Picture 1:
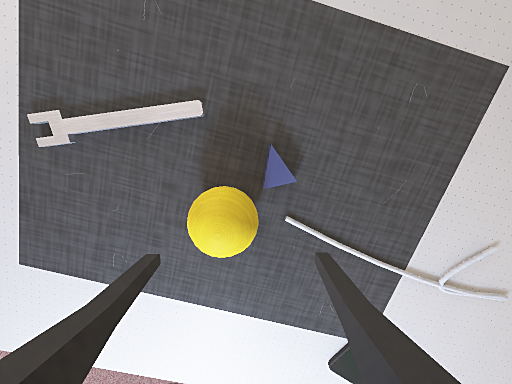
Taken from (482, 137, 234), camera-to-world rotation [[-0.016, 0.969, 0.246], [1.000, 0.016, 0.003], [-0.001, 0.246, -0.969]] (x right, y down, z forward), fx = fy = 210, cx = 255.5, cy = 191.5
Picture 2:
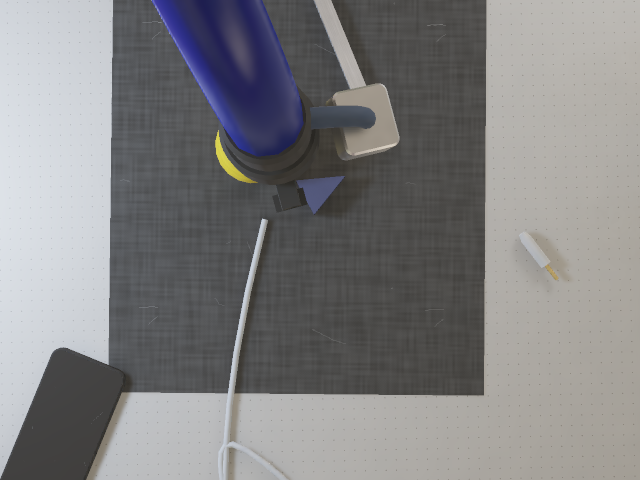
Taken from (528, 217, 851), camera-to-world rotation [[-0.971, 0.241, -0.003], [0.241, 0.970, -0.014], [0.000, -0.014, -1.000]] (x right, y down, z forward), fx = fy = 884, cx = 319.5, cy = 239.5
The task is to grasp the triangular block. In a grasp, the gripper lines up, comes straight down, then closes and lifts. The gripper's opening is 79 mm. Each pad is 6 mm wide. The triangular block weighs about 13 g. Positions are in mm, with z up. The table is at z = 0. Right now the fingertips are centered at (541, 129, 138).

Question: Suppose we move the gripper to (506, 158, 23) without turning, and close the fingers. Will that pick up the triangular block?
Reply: No.
